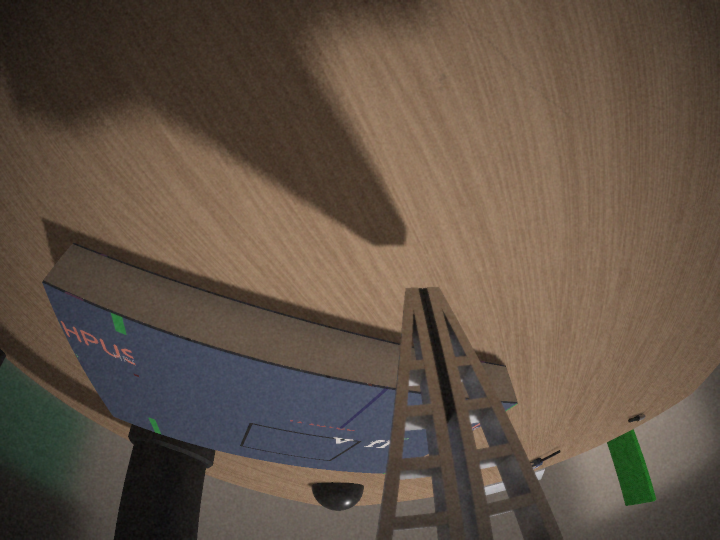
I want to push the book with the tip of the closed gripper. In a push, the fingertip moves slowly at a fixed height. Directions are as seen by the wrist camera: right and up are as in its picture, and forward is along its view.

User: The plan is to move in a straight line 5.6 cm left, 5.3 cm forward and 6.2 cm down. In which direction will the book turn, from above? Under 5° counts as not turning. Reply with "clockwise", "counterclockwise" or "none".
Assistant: none
